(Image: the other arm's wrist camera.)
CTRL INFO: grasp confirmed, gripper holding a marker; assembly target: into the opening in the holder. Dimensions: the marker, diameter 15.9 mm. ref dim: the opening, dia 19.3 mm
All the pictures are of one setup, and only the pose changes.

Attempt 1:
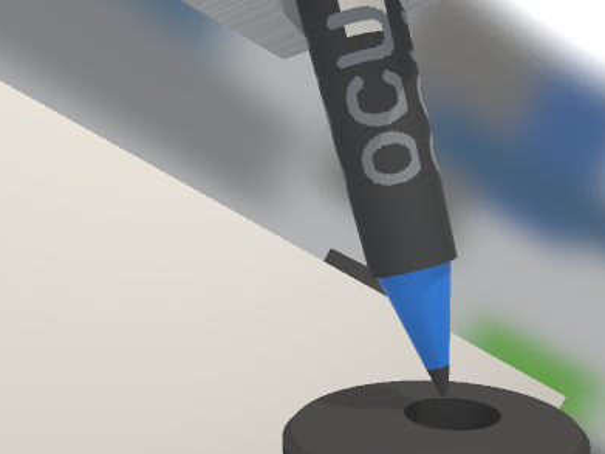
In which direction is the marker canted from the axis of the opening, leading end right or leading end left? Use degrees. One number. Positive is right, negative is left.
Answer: 15

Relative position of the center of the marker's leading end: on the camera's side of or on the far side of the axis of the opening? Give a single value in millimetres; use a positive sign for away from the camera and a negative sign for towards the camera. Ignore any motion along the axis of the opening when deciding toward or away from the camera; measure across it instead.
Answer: 0

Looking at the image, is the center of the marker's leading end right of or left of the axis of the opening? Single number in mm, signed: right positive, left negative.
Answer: -2

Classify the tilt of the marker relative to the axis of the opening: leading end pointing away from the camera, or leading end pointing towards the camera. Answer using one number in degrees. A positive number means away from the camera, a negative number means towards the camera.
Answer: 5

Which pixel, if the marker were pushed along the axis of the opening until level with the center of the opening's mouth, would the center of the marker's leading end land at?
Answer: (443, 412)

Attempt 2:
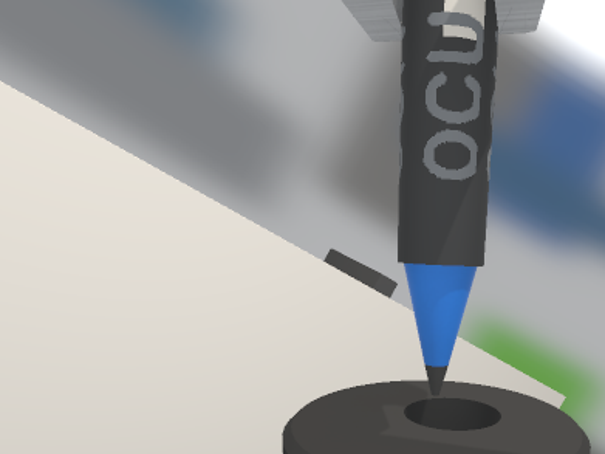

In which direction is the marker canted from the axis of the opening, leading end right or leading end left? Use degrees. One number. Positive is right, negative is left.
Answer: 0

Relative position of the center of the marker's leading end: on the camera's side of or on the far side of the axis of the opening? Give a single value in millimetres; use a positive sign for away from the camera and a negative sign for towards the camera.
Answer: 0

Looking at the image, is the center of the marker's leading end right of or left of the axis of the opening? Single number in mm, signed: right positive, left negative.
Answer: -4

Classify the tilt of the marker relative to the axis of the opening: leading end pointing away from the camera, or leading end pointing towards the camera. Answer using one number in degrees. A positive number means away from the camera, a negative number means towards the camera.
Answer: 0

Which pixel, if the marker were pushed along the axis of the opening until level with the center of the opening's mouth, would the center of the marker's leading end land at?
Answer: (434, 411)

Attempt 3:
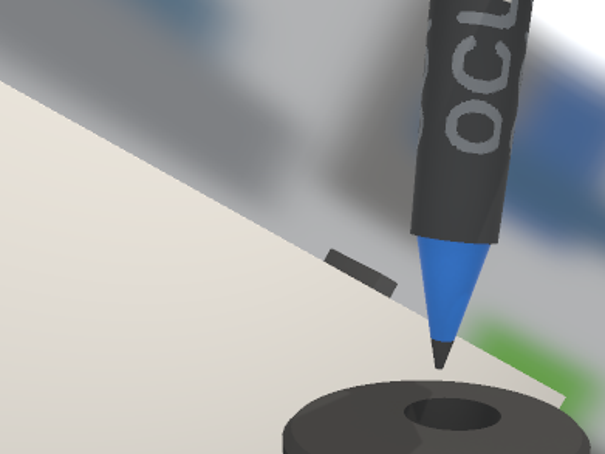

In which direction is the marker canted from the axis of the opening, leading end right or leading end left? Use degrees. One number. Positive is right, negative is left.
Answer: -4

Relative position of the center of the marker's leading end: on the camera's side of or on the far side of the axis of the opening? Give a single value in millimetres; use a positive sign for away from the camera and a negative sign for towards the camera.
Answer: 2

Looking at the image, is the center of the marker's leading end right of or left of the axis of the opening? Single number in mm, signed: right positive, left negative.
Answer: -3

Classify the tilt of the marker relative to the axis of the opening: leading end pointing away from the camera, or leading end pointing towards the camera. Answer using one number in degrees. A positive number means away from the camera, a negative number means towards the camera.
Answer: 6

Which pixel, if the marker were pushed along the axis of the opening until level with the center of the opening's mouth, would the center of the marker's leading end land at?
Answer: (437, 407)

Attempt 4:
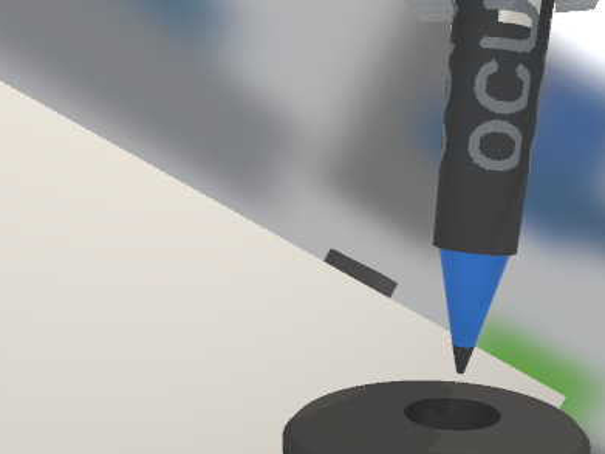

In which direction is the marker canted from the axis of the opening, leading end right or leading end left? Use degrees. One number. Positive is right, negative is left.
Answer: -3

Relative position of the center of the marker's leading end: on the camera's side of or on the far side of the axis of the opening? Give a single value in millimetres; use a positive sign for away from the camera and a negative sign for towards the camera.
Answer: 6

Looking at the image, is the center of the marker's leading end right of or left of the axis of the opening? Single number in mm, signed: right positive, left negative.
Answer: 1

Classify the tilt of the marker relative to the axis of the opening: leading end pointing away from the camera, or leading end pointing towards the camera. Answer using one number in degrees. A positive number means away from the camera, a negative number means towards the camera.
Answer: 7

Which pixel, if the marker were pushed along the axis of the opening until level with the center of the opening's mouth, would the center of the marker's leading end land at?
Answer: (458, 402)

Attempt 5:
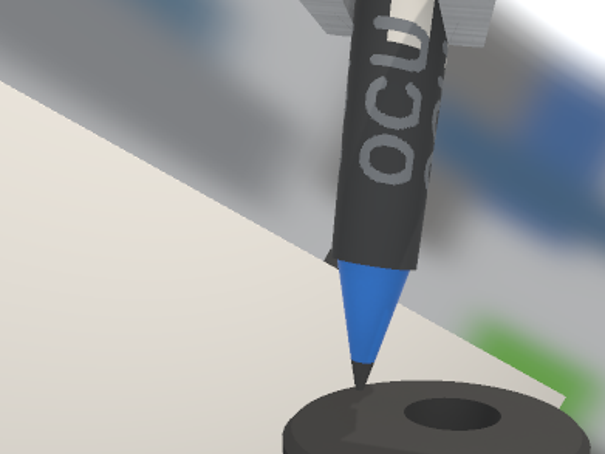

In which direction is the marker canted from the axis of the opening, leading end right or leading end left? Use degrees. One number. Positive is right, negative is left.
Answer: -7

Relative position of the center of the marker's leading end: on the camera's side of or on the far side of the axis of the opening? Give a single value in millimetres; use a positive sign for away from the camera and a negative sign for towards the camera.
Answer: 4

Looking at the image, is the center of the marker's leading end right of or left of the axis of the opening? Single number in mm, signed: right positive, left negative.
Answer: -19

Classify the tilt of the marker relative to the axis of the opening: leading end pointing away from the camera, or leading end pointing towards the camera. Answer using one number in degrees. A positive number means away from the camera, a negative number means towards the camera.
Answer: 2

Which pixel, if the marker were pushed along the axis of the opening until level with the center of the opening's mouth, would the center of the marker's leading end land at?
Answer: (359, 404)

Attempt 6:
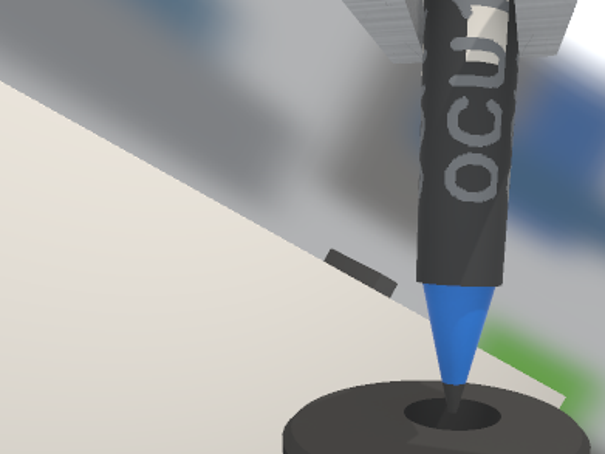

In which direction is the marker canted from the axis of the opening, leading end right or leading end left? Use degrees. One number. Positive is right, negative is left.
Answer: 0

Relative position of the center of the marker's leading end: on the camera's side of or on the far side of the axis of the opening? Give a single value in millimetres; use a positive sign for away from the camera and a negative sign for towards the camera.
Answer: 0

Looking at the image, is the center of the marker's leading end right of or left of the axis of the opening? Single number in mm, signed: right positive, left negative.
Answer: 0

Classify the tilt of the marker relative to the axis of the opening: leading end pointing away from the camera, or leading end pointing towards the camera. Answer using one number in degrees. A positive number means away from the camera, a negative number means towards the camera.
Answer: 0

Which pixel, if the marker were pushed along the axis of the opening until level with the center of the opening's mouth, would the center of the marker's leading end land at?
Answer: (452, 412)

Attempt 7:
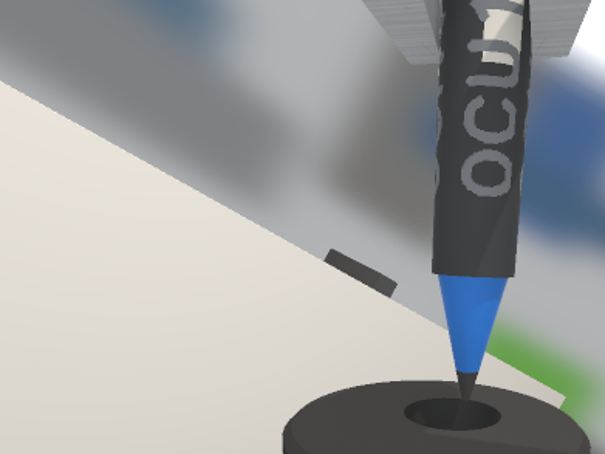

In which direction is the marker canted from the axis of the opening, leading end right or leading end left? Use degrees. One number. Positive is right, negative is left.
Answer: 0

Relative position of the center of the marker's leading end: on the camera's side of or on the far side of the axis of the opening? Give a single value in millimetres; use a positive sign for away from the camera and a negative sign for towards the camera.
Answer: 4

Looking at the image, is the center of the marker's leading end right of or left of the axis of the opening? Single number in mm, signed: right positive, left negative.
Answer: 3

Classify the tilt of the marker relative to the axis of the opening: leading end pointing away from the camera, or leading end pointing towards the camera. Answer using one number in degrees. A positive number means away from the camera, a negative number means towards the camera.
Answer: 0

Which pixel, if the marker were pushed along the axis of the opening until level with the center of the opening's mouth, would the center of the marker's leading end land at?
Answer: (465, 406)
